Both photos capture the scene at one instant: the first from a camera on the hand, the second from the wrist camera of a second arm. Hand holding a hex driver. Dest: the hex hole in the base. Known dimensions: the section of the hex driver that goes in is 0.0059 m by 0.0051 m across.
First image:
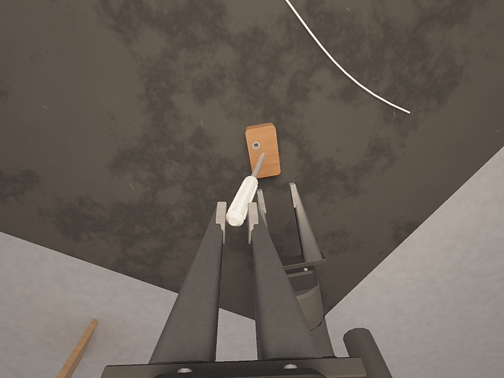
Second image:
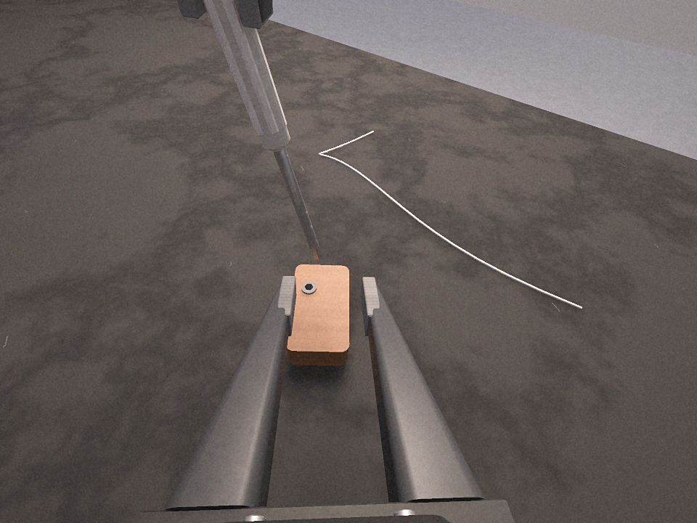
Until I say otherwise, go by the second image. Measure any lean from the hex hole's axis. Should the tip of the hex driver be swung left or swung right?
It should be swung left.

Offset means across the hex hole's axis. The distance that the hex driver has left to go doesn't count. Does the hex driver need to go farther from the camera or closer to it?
Farther from the camera, by 3.6 mm.

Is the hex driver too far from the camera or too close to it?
Too close to the camera, by 3.6 mm.

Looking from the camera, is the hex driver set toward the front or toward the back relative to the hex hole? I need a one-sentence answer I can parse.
It is set toward the front.

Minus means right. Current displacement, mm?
-6.8 mm

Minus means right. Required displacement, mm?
6.8 mm

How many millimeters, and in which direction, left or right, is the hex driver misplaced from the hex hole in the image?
6.8 mm, right
